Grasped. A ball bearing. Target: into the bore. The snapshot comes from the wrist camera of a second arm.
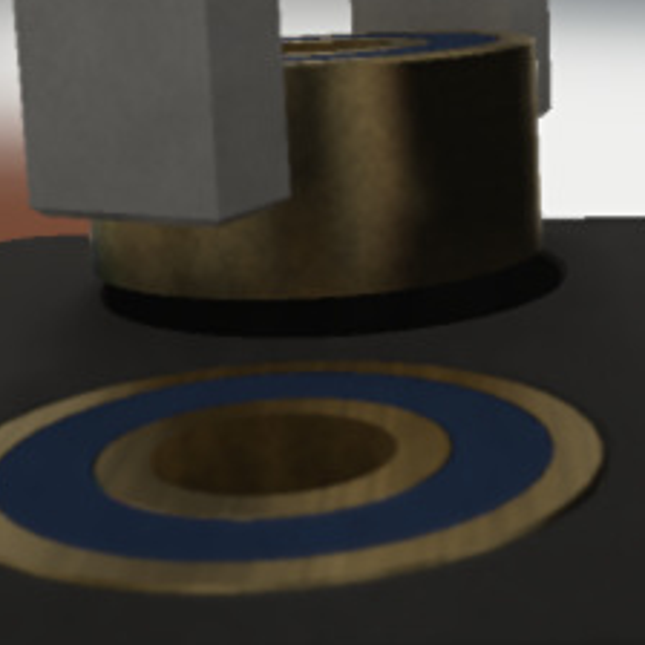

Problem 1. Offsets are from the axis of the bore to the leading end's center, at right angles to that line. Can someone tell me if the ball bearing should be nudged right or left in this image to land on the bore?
It should be nudged right.
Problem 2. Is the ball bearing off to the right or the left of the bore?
It's off to the left.
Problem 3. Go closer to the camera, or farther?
Closer.
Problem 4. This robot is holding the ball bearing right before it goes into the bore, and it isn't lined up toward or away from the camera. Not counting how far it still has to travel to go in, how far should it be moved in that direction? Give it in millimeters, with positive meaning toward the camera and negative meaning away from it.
+2 mm
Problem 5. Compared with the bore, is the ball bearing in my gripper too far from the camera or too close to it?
It's too far from the camera.
